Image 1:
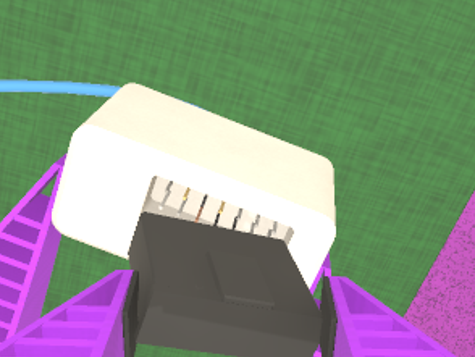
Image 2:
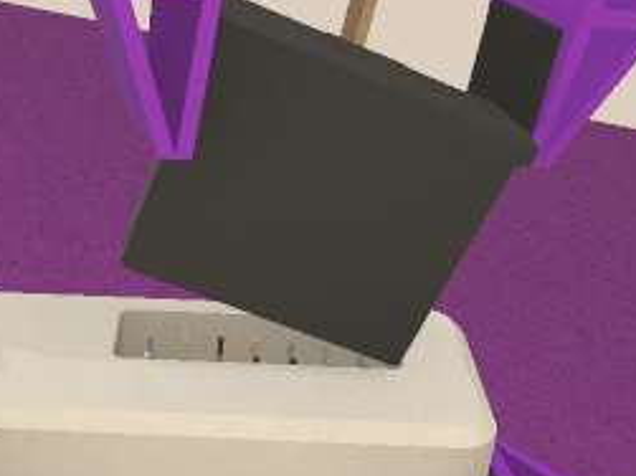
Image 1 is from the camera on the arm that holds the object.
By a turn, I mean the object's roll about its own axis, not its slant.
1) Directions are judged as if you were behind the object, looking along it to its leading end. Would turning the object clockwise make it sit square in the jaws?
No
